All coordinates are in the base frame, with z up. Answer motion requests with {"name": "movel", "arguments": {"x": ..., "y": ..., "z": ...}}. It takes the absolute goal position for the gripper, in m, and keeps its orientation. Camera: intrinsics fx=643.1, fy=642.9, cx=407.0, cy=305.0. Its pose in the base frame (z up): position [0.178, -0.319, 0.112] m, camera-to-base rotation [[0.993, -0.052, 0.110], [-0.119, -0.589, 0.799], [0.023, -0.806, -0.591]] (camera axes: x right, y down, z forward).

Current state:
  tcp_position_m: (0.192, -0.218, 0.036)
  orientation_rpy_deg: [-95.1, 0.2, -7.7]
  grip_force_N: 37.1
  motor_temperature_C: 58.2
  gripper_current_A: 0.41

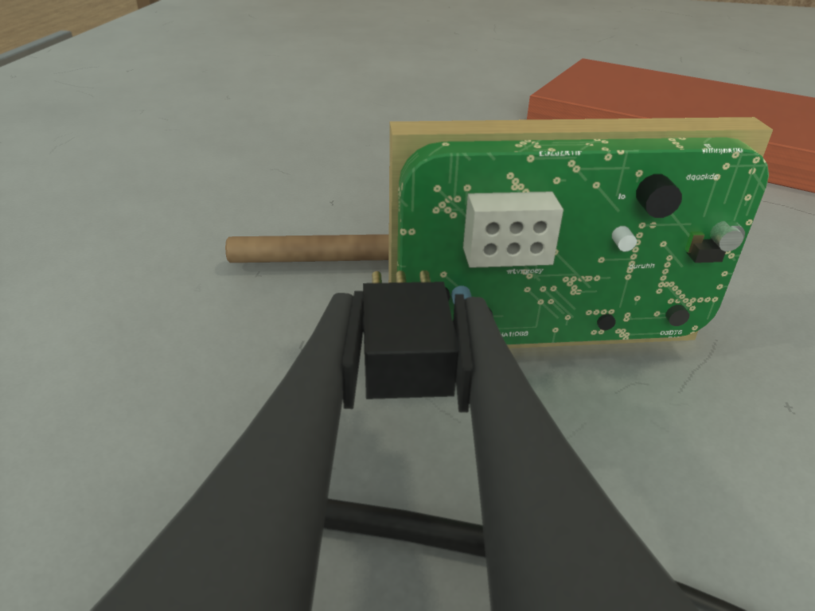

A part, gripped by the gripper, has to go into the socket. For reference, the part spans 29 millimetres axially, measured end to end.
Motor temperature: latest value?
58.2 C
